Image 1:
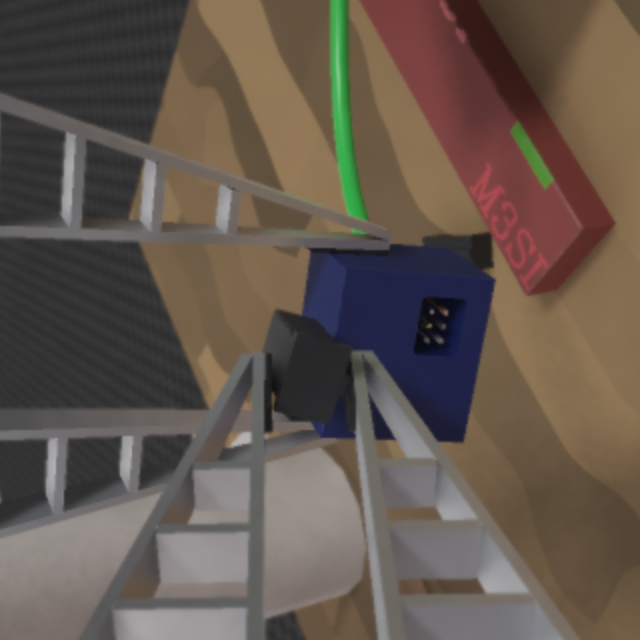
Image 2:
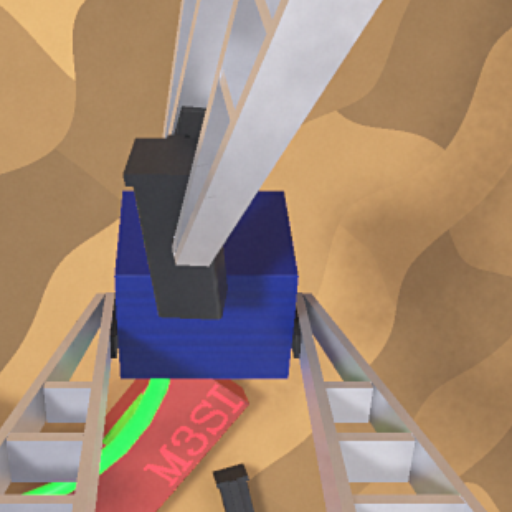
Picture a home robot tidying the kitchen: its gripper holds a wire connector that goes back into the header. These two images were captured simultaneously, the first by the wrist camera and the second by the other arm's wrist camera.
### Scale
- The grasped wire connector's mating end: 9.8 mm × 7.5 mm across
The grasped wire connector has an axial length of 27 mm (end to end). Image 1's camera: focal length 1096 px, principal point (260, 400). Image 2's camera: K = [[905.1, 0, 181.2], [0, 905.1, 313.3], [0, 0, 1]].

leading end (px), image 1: (288, 342)
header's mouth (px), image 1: (440, 327)
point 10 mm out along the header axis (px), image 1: (462, 346)
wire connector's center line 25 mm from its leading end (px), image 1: (311, 377)
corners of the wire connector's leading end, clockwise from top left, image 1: (274, 307), (319, 319), (302, 377), (257, 365)
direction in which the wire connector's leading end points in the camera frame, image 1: [-0.10, -0.24, 0.97]
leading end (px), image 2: (193, 302)
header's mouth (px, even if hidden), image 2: (169, 215)
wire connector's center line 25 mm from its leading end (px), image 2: (172, 167)
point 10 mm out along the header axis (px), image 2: (169, 164)
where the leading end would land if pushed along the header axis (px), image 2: (193, 307)
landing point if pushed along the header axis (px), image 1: (287, 340)

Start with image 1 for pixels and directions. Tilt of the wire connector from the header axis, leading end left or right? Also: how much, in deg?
right, 5°

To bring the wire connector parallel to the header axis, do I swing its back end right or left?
right

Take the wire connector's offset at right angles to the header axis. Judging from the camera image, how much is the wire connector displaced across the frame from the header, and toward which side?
25.9 mm toward the left

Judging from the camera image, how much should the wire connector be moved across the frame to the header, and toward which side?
25.9 mm toward the right

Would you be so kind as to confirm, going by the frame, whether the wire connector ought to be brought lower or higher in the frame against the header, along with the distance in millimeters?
Higher, 0.7 mm

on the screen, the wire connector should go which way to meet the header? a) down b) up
b

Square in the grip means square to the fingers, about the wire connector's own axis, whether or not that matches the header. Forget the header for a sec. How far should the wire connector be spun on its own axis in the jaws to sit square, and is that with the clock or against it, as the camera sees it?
17 degrees against the clock

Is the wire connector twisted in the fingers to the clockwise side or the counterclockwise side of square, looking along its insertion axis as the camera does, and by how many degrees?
the clockwise side, 17 degrees

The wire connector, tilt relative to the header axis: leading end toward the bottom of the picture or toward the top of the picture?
down

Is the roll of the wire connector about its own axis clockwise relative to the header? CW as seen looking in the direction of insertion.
yes

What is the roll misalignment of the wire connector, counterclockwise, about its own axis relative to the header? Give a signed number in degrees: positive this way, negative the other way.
-10
